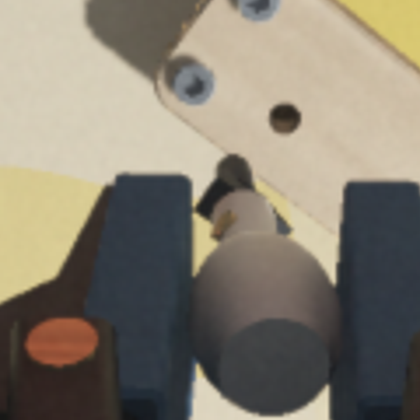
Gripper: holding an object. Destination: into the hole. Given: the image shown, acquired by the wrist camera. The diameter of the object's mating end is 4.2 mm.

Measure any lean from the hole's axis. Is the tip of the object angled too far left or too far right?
Too far left
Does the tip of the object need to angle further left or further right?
Further right
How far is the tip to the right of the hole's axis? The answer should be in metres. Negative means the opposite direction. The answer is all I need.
-0.006
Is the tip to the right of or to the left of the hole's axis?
left
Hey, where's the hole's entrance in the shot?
(284, 118)
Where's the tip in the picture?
(232, 169)
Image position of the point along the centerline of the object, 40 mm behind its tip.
(263, 313)
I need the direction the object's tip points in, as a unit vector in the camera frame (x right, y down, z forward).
[-0.09, -0.42, 0.90]
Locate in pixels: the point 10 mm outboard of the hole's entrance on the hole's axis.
(285, 138)
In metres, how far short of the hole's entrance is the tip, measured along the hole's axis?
Can't tell exactly when looking along the axis: probably 0.015 to 0.031 m. A side view would settle it.
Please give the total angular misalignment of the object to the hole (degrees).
6.0°
